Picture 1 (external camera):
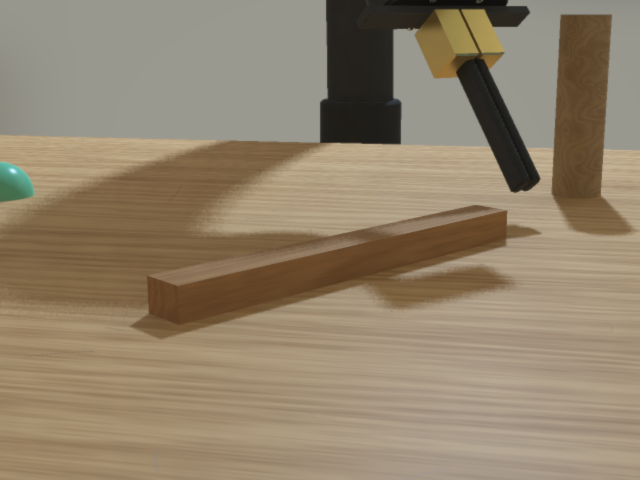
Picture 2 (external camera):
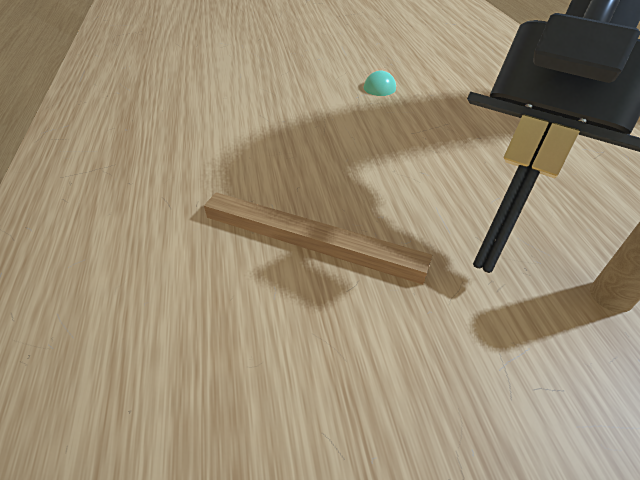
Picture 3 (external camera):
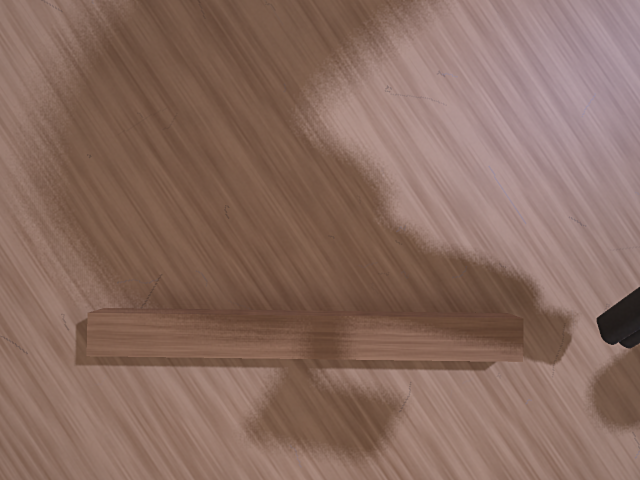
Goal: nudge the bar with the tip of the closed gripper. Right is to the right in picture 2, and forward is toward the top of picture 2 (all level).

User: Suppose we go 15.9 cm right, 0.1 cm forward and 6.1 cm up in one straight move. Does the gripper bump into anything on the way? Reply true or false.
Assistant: true
